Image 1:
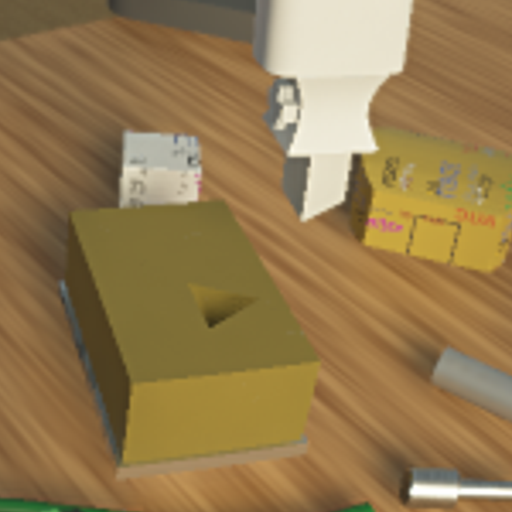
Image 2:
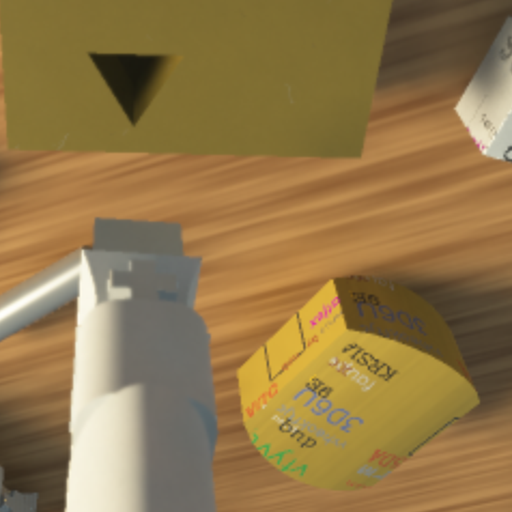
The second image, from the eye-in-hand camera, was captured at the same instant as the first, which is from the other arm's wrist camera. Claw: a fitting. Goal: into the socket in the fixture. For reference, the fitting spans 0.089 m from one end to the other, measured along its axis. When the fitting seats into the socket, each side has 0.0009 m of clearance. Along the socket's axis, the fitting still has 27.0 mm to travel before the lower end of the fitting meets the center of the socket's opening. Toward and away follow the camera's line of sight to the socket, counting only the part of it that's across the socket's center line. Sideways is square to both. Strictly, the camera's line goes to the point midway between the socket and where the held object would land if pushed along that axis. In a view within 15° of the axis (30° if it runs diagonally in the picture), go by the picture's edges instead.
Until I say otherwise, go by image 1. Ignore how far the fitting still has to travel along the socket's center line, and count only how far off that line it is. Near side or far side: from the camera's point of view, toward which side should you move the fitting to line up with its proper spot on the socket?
Near side
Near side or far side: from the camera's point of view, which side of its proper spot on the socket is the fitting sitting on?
Far side
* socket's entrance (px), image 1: [219, 303]
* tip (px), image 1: [308, 204]
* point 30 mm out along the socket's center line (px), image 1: [233, 202]
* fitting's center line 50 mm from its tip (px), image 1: [333, 13]
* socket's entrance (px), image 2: [135, 79]
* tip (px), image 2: [135, 239]
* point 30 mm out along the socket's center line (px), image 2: [134, 156]
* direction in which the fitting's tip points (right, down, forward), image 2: [-0.01, -0.56, 0.83]
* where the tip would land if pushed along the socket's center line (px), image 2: [135, 165]
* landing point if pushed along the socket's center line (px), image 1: [292, 293]
